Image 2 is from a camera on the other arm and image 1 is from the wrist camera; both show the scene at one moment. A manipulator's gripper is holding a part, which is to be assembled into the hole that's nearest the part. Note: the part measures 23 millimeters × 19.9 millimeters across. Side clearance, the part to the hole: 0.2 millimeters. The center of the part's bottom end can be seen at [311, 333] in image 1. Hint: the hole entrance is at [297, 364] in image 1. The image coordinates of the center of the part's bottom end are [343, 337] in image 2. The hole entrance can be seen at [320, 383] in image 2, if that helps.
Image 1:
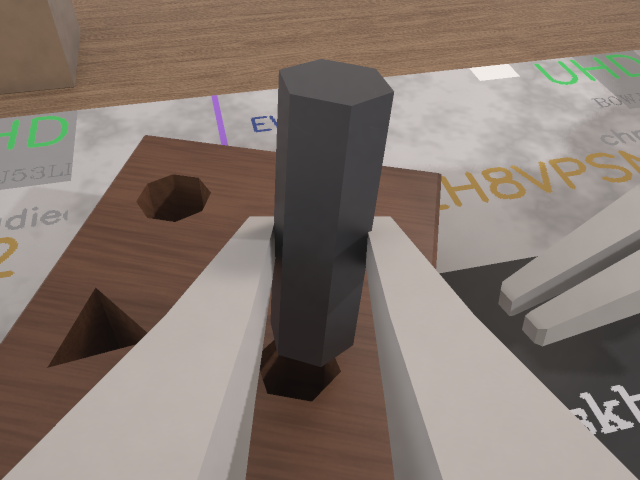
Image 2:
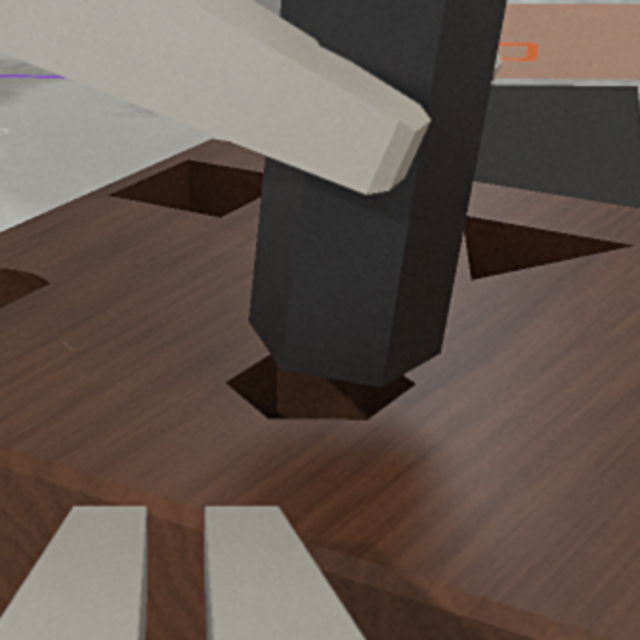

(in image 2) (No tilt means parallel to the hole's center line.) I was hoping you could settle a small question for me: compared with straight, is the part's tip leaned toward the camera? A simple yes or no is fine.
No
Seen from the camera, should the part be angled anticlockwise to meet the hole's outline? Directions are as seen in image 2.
Yes
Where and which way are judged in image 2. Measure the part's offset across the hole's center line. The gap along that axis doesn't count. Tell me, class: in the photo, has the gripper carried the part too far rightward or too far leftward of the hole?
It has carried it too far rightward.
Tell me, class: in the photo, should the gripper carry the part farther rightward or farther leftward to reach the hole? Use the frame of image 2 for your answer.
It should carry it farther leftward.
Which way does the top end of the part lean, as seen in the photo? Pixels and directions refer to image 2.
Right
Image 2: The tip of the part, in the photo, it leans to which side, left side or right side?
left
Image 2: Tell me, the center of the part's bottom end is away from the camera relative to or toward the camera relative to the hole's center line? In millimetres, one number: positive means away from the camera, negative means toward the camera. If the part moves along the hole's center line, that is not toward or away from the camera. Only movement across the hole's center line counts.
-4.8
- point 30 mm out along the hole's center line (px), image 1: [297, 292]
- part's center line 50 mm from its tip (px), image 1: [327, 169]
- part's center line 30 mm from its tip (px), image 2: [379, 88]
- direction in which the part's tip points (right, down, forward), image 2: [-0.06, 0.79, 0.61]
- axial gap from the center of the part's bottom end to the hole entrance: 8.1 mm
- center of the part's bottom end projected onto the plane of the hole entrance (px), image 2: [342, 399]
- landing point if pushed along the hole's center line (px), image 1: [311, 350]
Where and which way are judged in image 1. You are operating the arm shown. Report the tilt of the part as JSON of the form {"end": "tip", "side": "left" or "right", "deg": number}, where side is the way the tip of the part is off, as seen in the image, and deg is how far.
{"end": "tip", "side": "left", "deg": 3}
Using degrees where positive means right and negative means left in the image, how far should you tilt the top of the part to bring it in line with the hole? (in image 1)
-3°
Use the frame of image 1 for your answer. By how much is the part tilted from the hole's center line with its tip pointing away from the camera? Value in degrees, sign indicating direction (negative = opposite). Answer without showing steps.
-8
